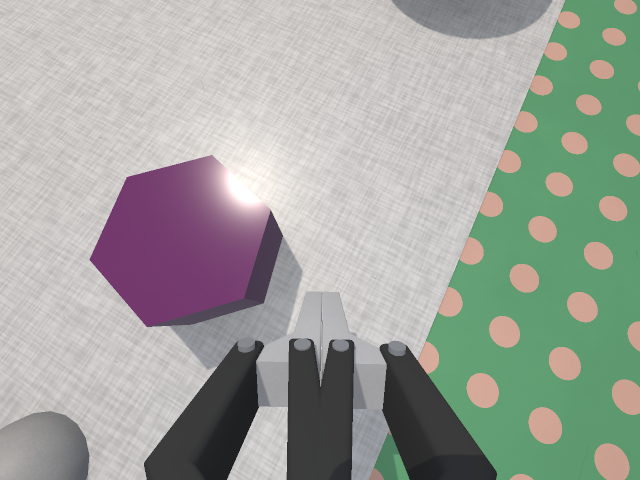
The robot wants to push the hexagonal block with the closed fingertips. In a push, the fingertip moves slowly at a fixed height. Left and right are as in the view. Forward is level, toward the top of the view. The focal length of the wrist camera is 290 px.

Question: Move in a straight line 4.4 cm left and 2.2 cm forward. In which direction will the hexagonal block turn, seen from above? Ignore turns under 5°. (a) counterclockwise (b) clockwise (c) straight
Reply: c
